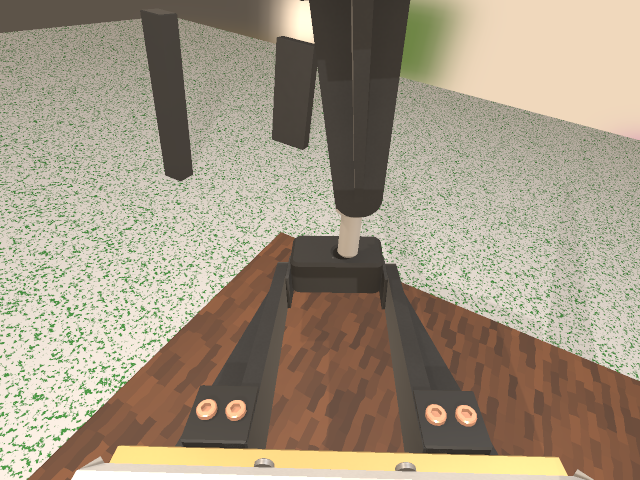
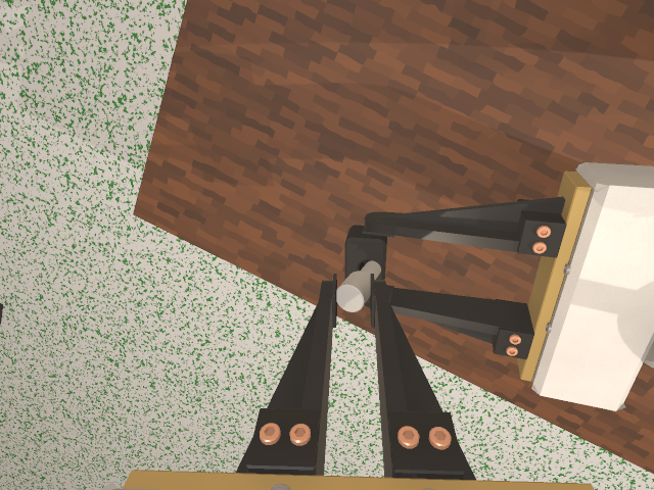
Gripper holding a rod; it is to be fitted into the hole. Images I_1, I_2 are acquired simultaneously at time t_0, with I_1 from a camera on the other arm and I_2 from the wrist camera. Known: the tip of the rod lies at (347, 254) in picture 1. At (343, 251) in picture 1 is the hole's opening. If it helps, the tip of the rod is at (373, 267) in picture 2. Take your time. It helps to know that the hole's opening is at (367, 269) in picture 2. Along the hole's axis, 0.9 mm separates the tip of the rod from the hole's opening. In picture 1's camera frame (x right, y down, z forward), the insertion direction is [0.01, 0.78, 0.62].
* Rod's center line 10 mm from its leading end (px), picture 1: (349, 233)
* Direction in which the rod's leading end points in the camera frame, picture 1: [-0.08, 0.90, 0.42]
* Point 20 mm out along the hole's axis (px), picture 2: (363, 289)
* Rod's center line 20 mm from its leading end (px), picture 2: (360, 283)
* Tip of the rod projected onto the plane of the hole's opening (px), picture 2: (373, 266)
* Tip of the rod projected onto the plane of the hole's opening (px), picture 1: (347, 256)
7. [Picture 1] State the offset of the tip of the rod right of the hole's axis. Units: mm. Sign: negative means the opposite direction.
2
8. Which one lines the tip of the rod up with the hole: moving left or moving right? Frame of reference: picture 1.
Left
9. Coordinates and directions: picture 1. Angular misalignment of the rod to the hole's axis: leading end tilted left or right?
Left
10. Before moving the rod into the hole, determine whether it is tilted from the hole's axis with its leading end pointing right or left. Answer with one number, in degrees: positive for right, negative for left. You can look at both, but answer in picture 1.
-4
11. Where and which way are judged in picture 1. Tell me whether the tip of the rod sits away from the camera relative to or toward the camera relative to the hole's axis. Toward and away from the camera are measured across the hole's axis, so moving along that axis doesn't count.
Toward
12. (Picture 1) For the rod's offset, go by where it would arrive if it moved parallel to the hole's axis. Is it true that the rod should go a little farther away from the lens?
Yes
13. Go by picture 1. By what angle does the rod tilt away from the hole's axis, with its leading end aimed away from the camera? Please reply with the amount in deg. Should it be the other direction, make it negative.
-14
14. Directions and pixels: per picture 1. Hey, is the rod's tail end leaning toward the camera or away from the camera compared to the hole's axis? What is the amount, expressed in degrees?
Away, 14°
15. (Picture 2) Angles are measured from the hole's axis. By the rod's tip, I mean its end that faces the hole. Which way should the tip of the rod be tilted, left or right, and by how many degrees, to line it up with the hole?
Left, 14 degrees
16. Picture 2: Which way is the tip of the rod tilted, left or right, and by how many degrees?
Right, 14 degrees
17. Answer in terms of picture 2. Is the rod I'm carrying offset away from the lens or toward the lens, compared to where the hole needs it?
It's offset toward the lens.
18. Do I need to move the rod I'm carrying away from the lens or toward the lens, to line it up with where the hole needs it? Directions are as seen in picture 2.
I need to move it away from the lens.
